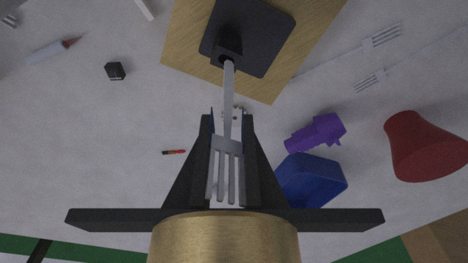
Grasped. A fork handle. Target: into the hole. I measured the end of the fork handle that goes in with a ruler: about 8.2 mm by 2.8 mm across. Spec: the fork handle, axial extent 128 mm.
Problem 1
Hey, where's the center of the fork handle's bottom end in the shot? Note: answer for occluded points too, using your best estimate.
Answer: [229, 61]

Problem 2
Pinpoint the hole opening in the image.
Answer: [226, 60]

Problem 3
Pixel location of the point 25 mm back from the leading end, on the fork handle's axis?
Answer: [228, 77]

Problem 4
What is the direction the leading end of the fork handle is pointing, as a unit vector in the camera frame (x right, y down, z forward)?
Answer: [0.00, -0.70, 0.72]

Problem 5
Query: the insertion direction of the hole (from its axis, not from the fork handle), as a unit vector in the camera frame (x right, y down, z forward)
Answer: [0.00, -0.70, 0.71]

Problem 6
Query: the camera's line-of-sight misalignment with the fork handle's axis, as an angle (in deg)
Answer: 27

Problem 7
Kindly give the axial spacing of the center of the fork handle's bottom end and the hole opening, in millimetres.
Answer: 0.2

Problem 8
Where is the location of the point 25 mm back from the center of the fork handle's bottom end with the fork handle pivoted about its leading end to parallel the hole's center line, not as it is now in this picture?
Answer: [228, 77]

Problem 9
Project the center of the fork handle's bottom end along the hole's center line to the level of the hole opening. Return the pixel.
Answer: [229, 61]

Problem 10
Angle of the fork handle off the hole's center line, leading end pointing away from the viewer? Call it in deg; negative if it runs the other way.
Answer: 0

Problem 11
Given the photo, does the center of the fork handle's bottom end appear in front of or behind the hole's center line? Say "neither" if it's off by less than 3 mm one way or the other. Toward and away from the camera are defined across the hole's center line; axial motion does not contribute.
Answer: neither

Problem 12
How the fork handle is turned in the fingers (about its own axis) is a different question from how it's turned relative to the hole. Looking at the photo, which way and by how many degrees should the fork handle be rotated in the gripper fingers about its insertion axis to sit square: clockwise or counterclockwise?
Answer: counterclockwise, 25°

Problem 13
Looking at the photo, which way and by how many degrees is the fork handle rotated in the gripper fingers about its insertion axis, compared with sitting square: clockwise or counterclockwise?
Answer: clockwise, 25°
